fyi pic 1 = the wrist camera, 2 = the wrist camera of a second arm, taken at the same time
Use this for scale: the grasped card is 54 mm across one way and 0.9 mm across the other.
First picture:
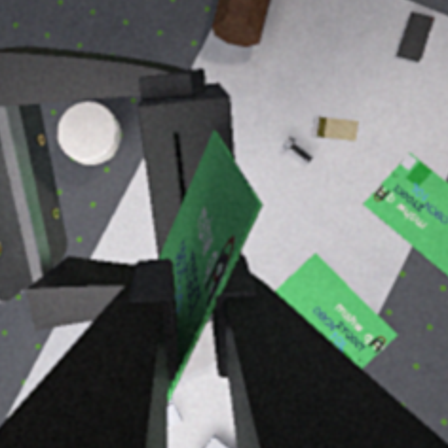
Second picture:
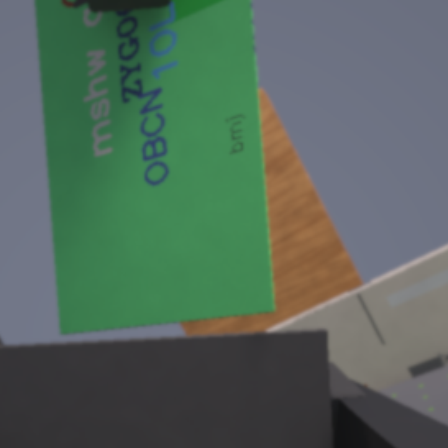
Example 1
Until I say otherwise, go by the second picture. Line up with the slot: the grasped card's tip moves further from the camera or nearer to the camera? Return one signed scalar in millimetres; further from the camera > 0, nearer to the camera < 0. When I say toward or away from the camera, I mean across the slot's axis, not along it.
0.8

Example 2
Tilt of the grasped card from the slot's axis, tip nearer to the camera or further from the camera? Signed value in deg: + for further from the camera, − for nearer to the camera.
-2

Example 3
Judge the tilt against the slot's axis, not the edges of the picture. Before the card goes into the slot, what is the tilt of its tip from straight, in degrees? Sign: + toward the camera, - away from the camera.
+2°

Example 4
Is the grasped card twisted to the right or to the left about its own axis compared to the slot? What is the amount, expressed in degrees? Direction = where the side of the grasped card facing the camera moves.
29° left

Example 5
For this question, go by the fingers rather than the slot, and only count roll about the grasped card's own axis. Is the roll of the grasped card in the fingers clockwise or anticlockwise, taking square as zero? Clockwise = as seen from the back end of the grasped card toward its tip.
Clockwise
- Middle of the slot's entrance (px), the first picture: [185, 213]
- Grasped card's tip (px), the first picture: [182, 206]
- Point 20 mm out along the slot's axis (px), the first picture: [186, 233]
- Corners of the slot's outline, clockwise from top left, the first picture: [174, 136], [178, 136], [194, 282], [191, 283]
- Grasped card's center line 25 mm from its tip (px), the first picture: [185, 230]
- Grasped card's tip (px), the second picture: [154, 325]
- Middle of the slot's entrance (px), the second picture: [170, 336]
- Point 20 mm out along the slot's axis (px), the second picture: [165, 247]
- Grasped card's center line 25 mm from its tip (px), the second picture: [146, 213]
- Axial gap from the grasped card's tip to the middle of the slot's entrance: 2.7 mm
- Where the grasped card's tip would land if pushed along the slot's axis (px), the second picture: [155, 337]
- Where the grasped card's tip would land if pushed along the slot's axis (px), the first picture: [182, 204]

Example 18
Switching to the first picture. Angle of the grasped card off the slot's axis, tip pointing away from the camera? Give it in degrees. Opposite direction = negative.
1

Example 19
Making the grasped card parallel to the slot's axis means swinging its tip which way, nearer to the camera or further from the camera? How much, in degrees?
1° nearer

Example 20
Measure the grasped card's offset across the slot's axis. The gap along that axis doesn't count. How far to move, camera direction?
3.3 mm away from the camera.

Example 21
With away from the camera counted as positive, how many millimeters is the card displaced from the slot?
-3.3 mm
